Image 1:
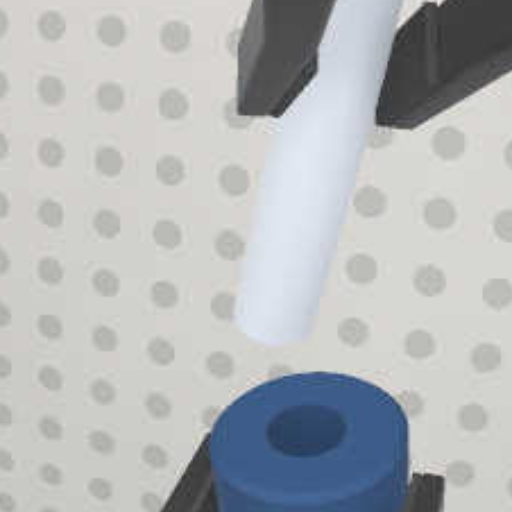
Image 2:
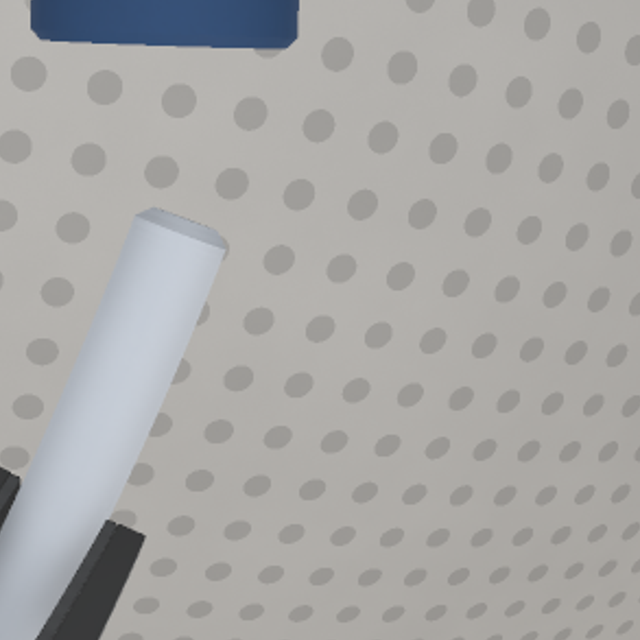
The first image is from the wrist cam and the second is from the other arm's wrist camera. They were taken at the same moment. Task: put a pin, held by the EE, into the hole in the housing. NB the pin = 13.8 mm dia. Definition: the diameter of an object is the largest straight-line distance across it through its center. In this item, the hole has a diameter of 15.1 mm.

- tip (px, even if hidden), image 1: (271, 324)
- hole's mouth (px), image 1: (306, 430)
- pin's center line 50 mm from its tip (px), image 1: (333, 71)
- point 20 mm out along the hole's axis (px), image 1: (297, 341)
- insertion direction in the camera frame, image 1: [0.20, 0.87, 0.45]
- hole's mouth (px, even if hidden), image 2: (165, 43)
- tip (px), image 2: (185, 218)
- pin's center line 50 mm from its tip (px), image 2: (51, 531)
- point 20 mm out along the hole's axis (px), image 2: (159, 186)
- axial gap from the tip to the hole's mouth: 24 mm
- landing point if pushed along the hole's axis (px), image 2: (194, 44)
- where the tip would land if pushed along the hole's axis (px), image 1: (284, 433)
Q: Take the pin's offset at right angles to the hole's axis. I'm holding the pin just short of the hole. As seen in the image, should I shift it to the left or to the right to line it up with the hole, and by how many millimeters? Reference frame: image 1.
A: To the right, 4 mm
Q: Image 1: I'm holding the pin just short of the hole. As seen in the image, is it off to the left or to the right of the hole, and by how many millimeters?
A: To the left, 4 mm
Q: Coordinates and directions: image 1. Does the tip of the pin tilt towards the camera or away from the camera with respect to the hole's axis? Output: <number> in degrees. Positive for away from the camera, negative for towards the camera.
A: +13
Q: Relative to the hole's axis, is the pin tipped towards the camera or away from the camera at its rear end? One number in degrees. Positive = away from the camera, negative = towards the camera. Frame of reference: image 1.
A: -13
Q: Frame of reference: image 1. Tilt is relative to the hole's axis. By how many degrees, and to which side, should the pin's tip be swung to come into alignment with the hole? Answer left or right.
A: 16 degrees, right
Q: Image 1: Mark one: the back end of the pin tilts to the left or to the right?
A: right
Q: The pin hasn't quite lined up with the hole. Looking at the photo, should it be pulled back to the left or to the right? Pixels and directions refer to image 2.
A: It should be pulled back to the left.
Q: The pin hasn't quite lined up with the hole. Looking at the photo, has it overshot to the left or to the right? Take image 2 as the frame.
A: It has overshot to the right.
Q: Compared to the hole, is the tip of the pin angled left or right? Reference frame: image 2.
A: Right.
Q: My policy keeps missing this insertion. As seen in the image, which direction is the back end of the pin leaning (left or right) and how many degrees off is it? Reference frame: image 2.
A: Left, 17 degrees
